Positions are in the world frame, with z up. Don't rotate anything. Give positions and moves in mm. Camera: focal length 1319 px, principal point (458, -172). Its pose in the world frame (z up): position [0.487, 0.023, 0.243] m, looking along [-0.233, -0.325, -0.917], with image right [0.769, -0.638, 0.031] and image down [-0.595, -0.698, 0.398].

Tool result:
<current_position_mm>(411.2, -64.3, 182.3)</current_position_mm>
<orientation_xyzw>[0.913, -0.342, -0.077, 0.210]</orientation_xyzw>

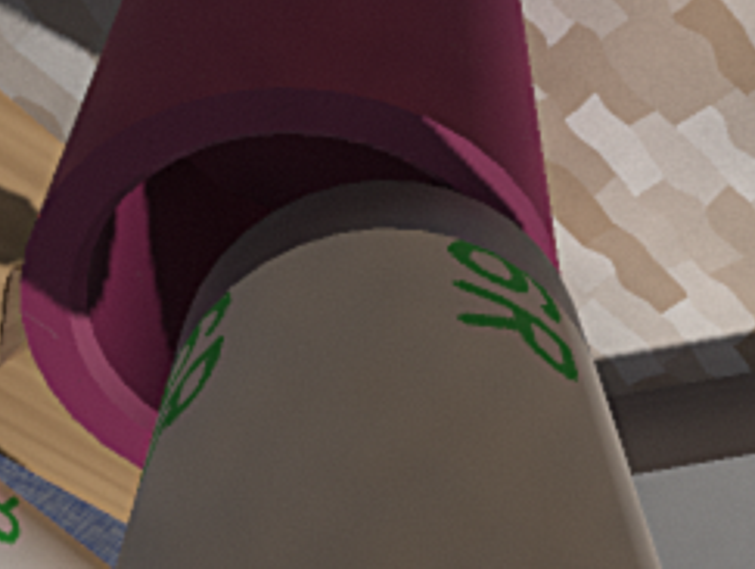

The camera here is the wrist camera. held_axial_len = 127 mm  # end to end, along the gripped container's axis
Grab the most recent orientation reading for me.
[0.913, -0.342, -0.077, 0.210]
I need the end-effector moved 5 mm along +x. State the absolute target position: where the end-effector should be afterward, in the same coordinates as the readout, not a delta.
(416.2, -64.3, 182.3)
